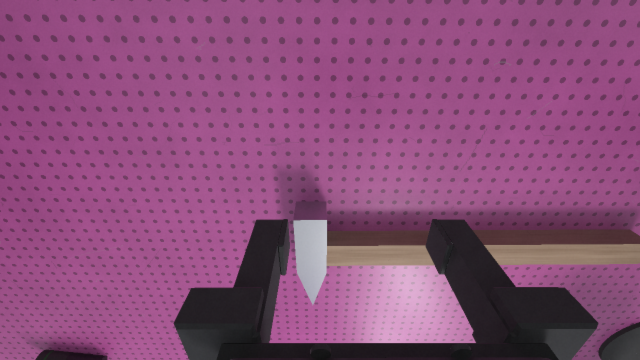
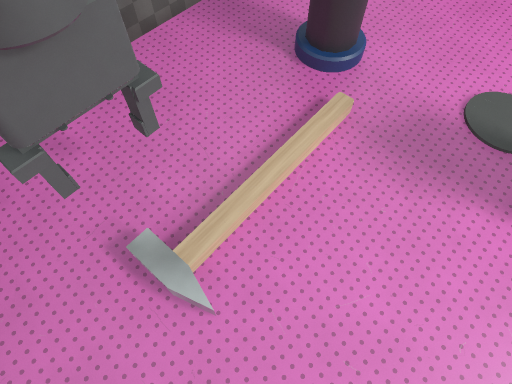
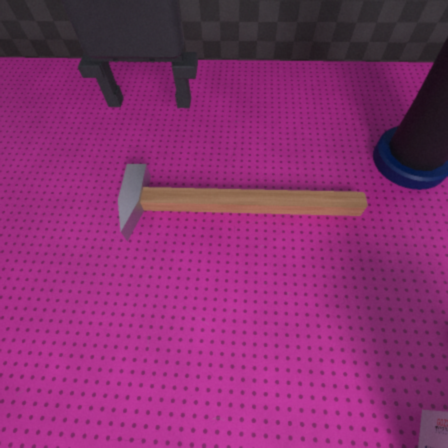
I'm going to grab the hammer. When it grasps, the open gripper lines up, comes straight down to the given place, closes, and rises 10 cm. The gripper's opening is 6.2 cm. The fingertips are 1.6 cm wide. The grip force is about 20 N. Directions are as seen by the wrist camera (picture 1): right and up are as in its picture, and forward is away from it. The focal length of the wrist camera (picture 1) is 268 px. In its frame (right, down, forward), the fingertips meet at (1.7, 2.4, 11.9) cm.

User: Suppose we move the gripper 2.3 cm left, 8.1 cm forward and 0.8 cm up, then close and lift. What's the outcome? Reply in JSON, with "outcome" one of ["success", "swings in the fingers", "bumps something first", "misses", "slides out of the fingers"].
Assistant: {"outcome": "success"}

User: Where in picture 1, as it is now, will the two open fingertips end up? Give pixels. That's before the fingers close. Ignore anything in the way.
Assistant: (271, 200) and (353, 200)
